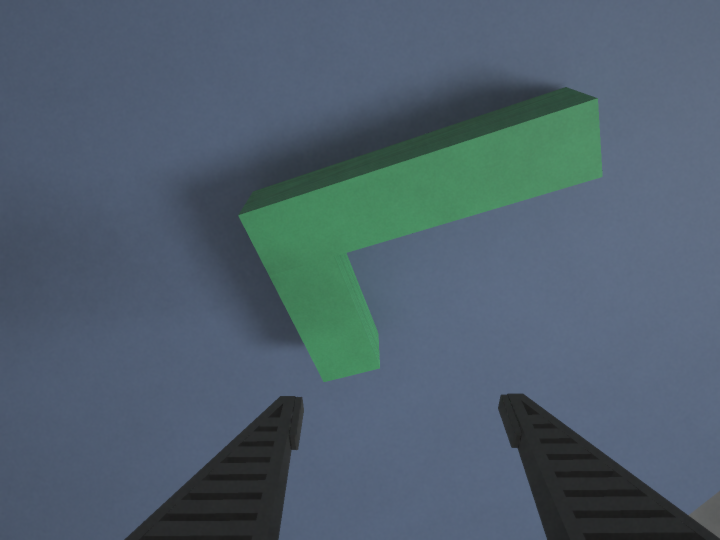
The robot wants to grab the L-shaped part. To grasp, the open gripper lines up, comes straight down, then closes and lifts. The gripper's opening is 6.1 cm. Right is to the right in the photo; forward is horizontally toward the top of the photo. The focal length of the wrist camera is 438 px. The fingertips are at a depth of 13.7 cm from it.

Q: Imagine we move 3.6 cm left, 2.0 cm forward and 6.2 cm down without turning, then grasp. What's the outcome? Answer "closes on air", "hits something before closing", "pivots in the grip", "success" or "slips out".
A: success

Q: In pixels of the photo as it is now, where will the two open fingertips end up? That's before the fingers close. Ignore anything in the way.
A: (230, 254) and (377, 252)
